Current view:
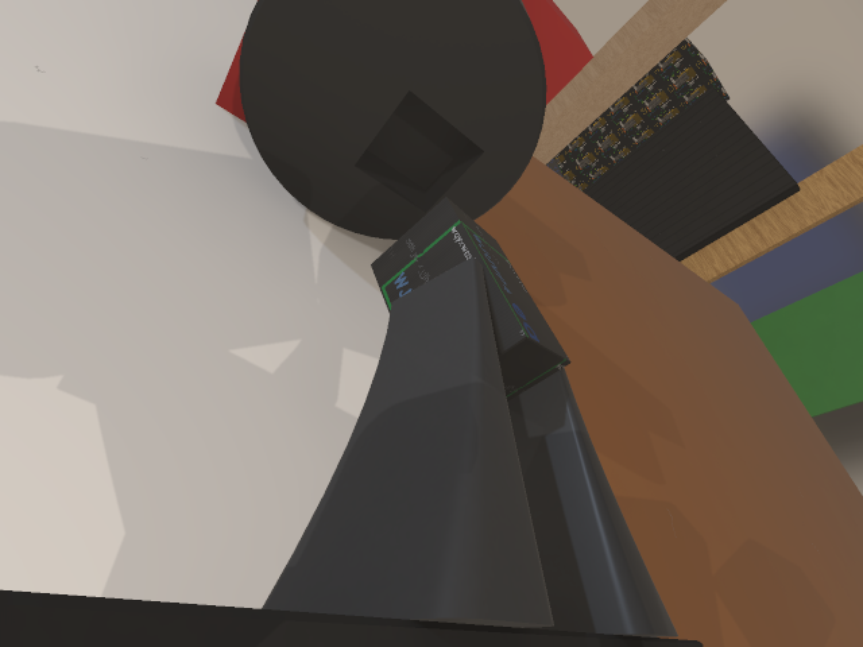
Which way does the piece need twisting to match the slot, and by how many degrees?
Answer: Counterclockwise, 12°
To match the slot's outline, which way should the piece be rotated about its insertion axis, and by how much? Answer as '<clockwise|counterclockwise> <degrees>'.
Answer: counterclockwise 12
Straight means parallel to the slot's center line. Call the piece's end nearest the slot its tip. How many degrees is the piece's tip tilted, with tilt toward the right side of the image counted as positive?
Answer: -19°
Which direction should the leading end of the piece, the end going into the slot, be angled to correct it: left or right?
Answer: right
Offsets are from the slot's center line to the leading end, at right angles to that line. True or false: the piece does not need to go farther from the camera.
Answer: False
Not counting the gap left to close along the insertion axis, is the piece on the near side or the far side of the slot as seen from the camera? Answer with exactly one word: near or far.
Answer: near
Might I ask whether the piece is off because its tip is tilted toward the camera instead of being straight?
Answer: Yes
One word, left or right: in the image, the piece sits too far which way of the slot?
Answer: right
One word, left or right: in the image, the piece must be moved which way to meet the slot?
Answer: left
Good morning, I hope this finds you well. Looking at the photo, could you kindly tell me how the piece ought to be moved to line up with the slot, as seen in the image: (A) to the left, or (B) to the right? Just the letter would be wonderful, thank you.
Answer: A
